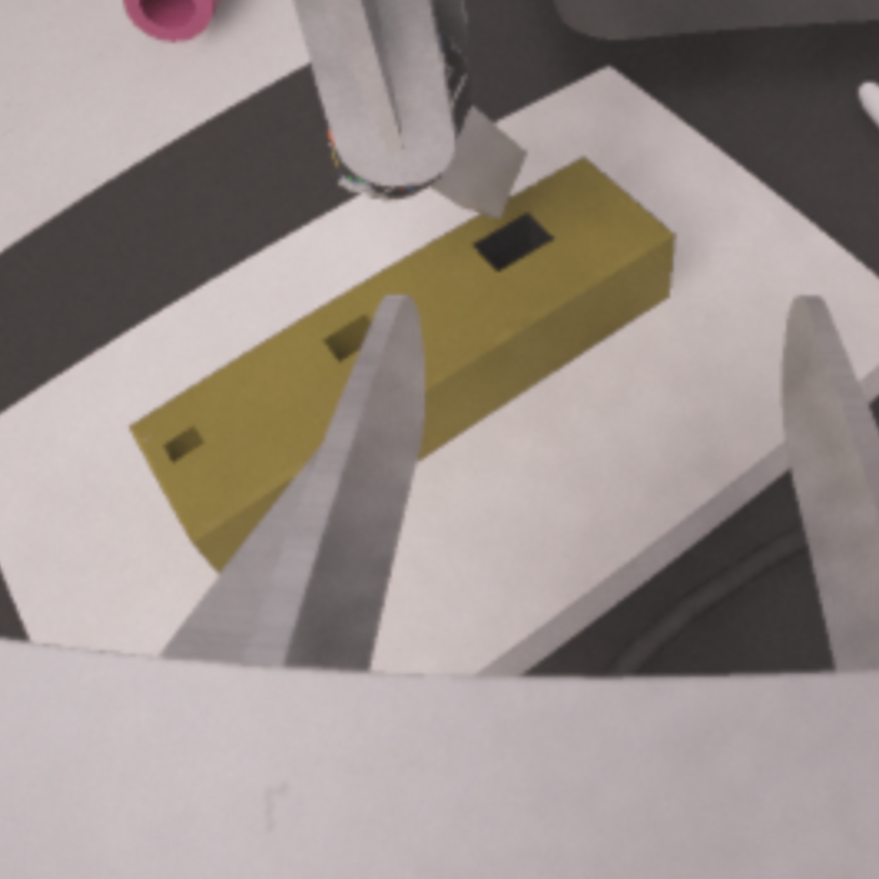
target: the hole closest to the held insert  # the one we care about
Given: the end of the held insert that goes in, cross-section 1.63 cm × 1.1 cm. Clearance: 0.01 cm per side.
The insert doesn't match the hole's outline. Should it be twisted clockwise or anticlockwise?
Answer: clockwise
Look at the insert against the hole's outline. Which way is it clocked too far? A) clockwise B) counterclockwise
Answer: B
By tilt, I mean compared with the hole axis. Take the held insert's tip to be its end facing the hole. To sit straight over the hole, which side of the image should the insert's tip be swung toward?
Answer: Left
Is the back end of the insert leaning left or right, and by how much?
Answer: Left, 25.6°
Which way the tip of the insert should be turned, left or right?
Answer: It should be turned to the left.
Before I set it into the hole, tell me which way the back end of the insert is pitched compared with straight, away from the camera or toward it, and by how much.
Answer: Toward the camera by 19.0°
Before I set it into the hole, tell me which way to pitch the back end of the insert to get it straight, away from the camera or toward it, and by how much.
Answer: Away from the camera by 19.0°
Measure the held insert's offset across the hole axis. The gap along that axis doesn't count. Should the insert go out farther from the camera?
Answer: No
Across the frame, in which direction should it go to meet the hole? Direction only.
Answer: right
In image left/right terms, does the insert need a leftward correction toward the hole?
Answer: No
